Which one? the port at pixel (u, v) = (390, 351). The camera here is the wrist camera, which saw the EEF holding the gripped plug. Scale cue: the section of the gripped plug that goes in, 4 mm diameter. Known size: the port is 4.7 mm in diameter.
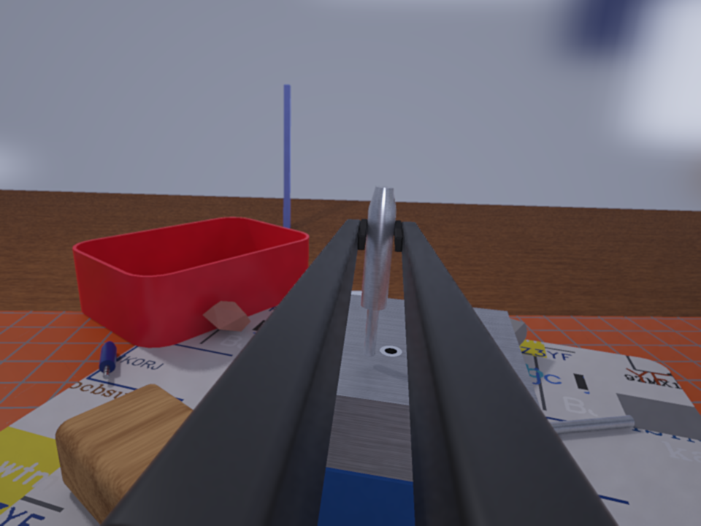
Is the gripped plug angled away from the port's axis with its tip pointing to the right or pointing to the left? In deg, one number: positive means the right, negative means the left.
-1

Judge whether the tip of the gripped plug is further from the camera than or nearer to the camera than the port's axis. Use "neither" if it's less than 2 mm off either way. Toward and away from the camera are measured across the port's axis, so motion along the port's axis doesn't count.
Nearer

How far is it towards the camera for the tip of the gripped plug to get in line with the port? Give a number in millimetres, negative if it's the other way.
-10.2

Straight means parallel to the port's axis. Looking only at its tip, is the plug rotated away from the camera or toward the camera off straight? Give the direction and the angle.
Toward the camera, 2°

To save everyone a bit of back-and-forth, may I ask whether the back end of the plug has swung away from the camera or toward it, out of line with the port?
Away
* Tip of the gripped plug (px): (369, 355)
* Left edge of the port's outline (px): (384, 350)
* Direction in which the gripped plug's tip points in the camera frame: [-0.07, 0.96, 0.27]
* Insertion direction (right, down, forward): [-0.04, 0.95, 0.31]
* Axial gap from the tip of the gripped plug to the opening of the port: 3.2 mm
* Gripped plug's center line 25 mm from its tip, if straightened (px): (373, 286)
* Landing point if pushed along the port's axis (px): (368, 363)
